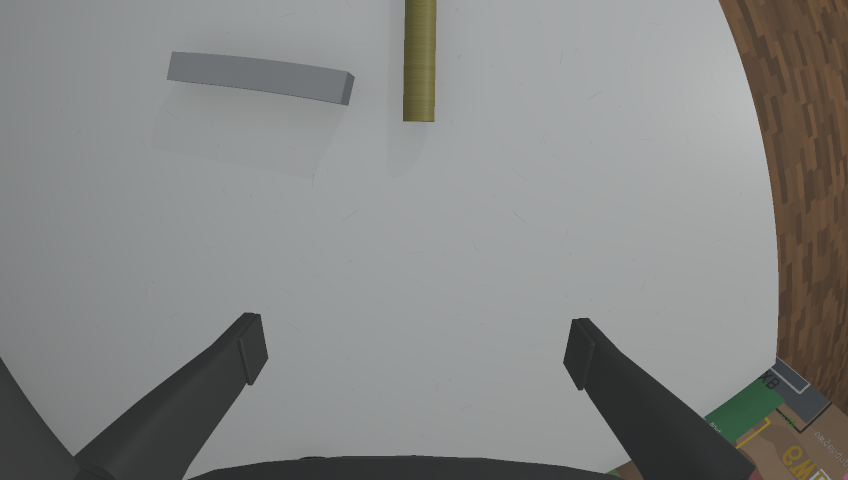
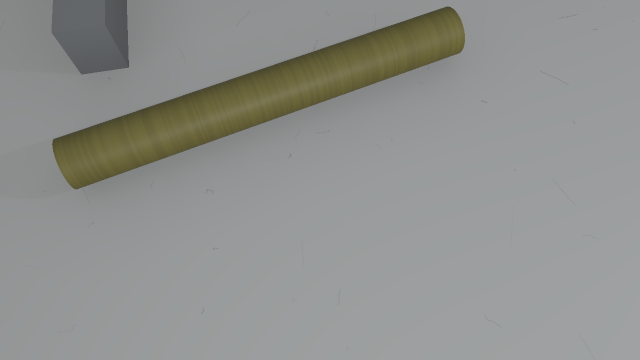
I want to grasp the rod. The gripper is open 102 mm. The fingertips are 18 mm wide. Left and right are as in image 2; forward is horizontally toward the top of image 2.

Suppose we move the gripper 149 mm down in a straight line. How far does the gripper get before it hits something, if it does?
All the way
